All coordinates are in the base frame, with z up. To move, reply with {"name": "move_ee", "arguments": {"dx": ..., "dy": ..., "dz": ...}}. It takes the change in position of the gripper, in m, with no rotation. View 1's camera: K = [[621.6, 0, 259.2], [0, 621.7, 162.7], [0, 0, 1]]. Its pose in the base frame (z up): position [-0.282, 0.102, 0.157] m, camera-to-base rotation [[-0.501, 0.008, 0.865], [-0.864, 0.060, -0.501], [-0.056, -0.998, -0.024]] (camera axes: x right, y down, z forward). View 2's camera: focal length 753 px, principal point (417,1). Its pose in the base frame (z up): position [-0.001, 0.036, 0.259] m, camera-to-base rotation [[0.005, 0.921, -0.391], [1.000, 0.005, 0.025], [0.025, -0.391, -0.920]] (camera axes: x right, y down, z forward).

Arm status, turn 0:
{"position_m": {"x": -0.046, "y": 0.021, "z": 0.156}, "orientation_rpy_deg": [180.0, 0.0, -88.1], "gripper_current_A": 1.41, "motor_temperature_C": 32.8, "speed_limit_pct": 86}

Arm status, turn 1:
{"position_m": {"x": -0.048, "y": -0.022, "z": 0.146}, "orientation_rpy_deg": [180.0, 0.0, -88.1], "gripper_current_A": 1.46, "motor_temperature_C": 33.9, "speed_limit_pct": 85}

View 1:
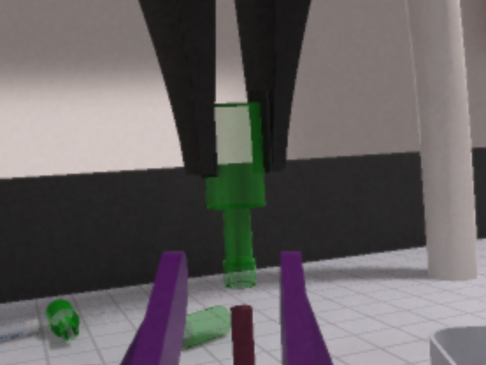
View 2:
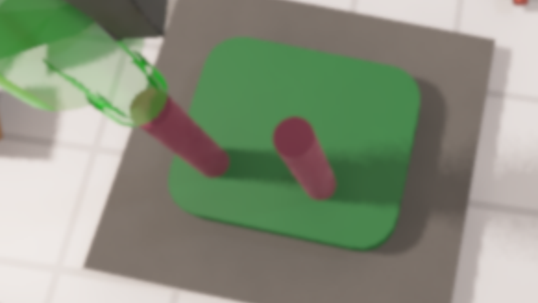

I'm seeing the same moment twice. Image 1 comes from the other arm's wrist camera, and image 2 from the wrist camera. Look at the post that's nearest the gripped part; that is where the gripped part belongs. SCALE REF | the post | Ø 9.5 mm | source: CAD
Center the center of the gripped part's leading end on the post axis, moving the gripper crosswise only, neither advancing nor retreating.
{"name": "move_ee", "arguments": {"dx": 0.000, "dy": 0.000, "dz": 0.000}}

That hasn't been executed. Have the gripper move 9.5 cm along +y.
{"name": "move_ee", "arguments": {"dx": 0.000, "dy": 0.095, "dz": 0.000}}
